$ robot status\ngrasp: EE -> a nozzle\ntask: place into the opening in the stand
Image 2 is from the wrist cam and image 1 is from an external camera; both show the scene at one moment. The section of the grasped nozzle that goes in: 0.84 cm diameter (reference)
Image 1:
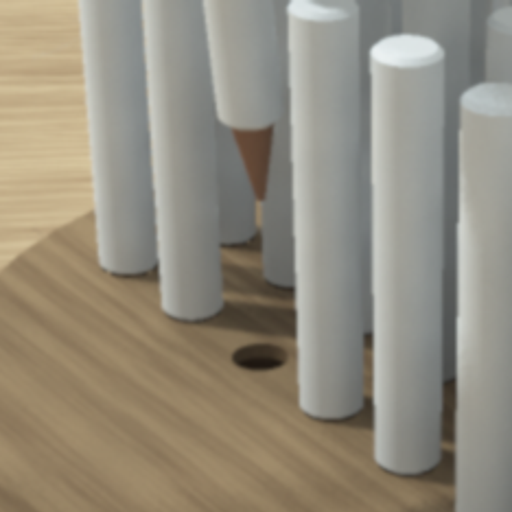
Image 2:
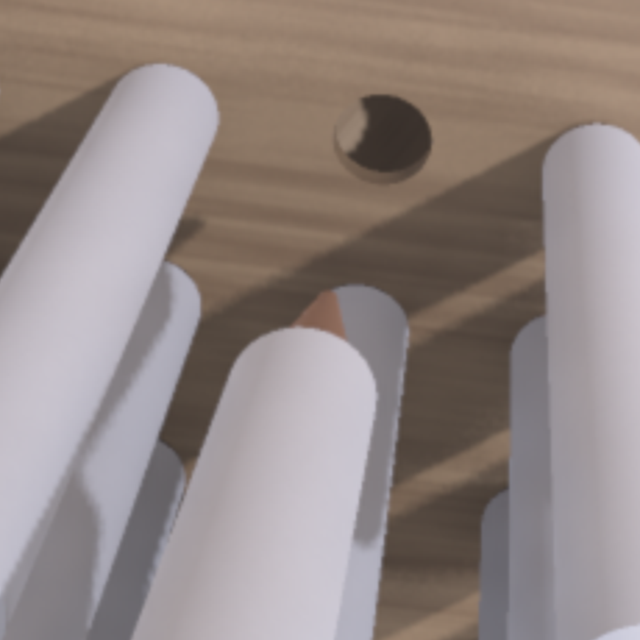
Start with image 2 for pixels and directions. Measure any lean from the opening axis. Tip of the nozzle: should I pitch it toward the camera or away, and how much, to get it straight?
Toward, 5°

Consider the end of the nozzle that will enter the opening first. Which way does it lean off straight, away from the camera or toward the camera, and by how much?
Away from the camera, 5°

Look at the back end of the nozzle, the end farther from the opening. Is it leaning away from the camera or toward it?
Toward it

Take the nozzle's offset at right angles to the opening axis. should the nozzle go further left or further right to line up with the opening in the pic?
further right
